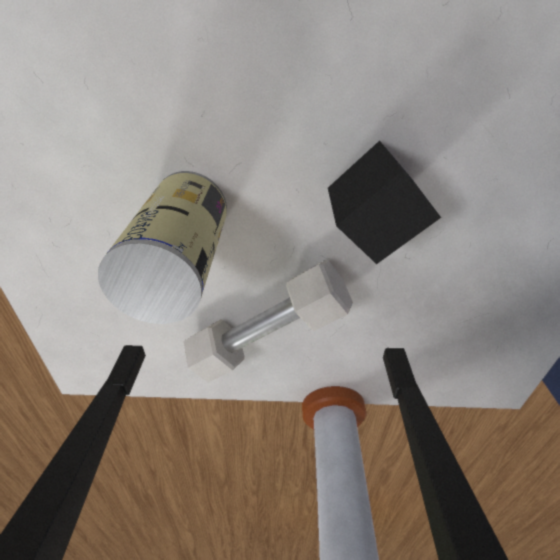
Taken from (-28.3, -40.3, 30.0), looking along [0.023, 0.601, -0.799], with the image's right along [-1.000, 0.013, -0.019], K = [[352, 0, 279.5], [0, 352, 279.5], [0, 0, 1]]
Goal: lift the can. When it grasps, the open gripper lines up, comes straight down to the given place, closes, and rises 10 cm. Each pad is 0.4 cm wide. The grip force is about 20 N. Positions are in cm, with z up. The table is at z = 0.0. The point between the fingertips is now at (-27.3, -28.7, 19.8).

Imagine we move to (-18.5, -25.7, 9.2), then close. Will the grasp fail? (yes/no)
no

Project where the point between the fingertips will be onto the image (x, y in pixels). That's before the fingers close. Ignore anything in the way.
(152, 267)

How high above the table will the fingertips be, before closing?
9.2 cm

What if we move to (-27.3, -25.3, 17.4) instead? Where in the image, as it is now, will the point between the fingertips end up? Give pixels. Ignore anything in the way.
(268, 360)

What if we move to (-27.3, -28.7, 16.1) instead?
(267, 296)
